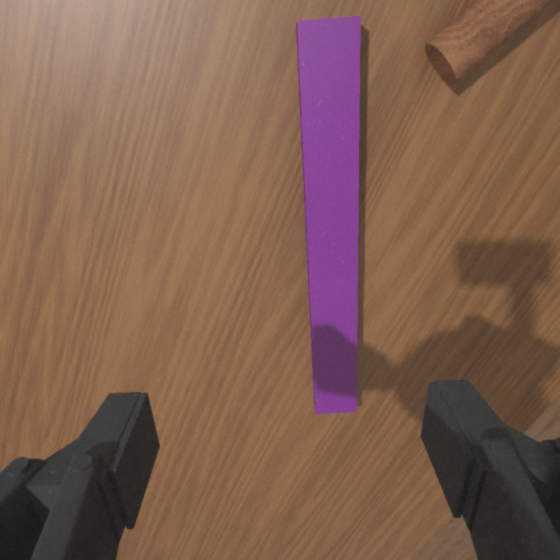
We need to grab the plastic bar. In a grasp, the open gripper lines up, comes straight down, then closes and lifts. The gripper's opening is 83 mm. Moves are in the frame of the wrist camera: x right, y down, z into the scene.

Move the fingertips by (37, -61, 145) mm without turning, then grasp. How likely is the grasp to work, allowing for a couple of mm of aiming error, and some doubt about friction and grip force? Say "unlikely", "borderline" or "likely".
likely

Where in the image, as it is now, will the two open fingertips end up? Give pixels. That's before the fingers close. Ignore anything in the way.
(276, 252) and (402, 247)

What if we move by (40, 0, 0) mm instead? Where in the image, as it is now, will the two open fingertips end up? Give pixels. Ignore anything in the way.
(284, 419) and (554, 409)

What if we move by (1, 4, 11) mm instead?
(168, 421) and (416, 412)
